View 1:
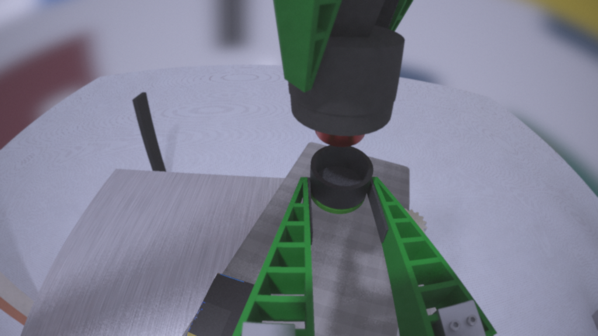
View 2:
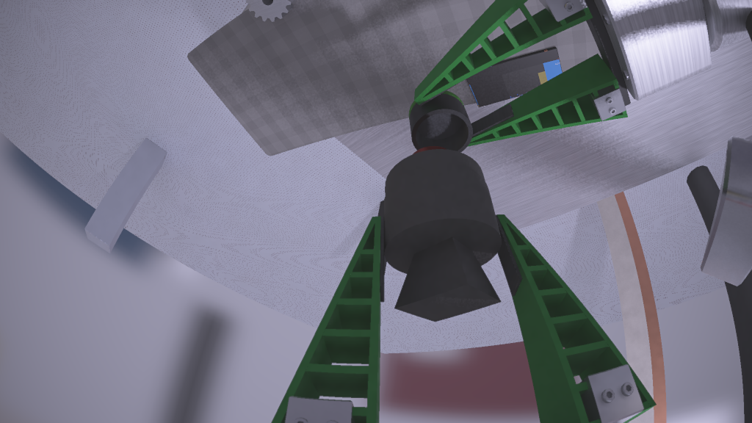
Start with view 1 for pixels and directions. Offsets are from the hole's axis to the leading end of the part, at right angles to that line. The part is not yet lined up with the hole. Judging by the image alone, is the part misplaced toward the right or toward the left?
Toward the left
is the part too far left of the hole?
yes
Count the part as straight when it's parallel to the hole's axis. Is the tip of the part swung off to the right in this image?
Yes.
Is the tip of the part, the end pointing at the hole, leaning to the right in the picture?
Yes
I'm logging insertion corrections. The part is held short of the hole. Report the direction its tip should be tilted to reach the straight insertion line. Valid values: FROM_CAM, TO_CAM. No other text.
FROM_CAM
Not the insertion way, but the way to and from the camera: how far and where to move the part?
10.7 mm closer to the camera
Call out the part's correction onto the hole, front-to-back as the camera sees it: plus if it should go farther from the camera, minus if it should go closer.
-10.7 mm
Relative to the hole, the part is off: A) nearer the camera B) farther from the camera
B
